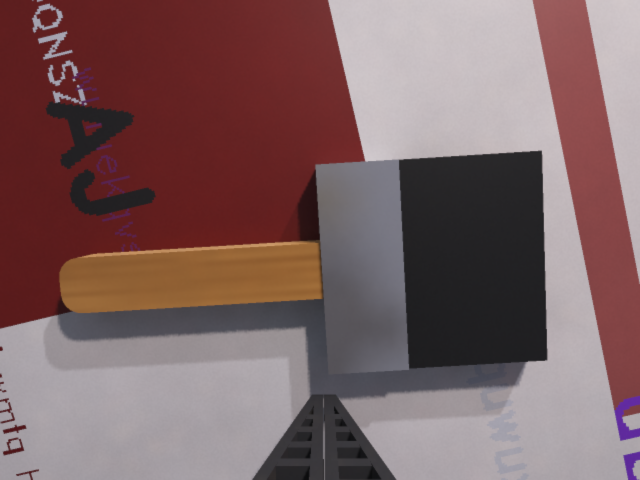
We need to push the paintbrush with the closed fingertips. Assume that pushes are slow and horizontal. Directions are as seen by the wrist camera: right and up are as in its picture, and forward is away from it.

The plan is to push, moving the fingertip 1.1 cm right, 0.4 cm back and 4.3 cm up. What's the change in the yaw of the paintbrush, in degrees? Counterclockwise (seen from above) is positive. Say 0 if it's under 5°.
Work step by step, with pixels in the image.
The push goes from [323, 400] to [357, 272].
In the image, it goes mostly up.
The center of mass is at [356, 266].
The push's line passes through the center of mass.
Pushing up, through the center of mass, slides it with almost no turn.
Answer: 0

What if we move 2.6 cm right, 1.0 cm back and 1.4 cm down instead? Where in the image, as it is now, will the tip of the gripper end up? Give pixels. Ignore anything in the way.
[404, 454]

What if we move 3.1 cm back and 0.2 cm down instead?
[324, 443]
